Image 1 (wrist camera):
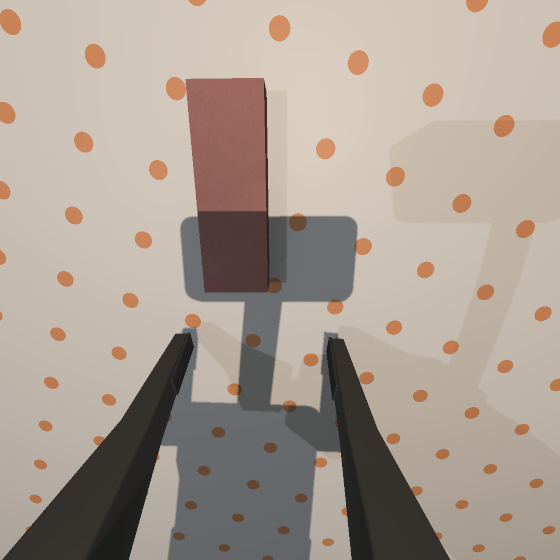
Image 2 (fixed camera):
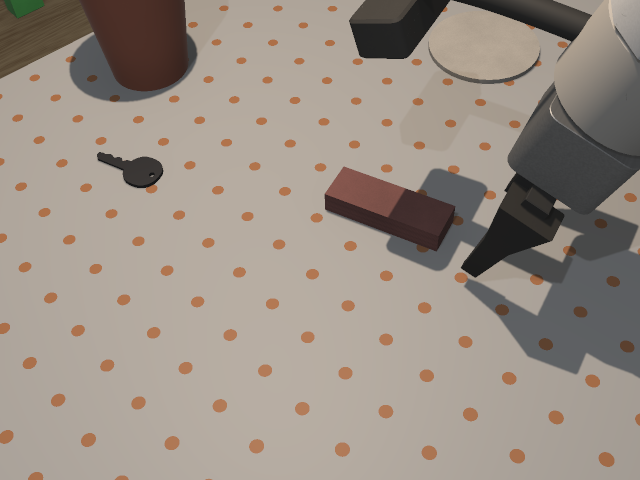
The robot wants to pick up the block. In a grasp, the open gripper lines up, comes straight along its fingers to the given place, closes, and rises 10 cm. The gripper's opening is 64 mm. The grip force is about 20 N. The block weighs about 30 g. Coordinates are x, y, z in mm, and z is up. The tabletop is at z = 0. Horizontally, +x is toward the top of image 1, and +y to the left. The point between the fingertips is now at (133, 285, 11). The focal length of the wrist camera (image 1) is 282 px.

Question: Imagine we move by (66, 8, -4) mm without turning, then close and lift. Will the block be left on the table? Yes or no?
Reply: No

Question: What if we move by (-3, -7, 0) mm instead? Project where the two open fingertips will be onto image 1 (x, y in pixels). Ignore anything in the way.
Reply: (207, 344) and (341, 349)
